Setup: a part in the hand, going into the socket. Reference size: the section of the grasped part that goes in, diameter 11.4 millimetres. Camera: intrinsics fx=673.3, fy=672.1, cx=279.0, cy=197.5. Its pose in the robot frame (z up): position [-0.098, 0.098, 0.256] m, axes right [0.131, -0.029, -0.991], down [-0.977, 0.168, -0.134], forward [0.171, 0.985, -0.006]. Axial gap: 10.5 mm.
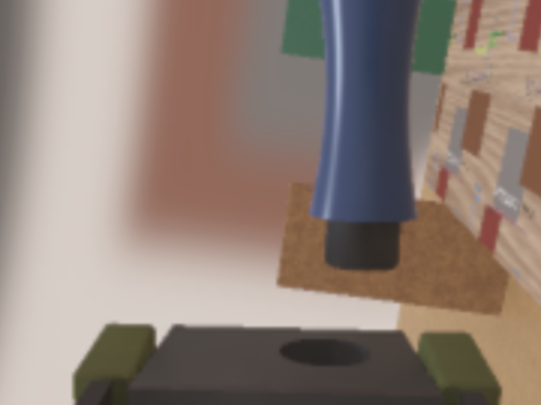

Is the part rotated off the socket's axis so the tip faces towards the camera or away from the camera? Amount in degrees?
1.1 degrees away
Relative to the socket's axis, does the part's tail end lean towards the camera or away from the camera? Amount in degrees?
1.1 degrees towards
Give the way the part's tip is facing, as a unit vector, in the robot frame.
[-0.96, 0.26, -0.11]
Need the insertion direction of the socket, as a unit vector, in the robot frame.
[-0.96, 0.24, -0.11]
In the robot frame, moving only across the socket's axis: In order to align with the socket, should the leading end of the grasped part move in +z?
yes
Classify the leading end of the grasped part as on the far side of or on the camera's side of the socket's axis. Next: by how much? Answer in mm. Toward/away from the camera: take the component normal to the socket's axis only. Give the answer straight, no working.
11 mm to the far side
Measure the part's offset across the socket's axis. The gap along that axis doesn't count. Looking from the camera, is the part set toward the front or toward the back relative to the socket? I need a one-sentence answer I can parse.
It is set toward the back.
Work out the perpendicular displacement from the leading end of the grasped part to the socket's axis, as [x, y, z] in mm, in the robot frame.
[-3.2, -10.2, 5.9]
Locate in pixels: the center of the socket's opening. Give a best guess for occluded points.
(325, 351)
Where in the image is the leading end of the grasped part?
(361, 264)
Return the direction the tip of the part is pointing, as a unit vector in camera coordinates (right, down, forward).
[-0.02, 1.00, 0.09]
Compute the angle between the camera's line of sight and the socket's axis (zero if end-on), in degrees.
73.2
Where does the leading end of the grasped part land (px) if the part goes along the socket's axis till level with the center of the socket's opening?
(359, 331)
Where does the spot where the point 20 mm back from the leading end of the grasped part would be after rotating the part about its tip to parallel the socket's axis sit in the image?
(365, 134)
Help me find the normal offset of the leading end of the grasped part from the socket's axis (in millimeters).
12
